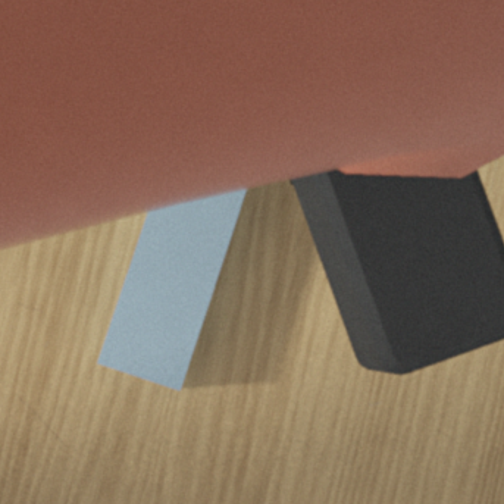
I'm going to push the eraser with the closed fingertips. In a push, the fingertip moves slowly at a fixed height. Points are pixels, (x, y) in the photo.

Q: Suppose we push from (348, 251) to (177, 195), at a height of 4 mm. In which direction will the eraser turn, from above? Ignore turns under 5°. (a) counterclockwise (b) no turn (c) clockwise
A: a

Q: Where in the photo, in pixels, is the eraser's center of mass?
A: (172, 274)

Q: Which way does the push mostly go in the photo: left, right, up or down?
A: left
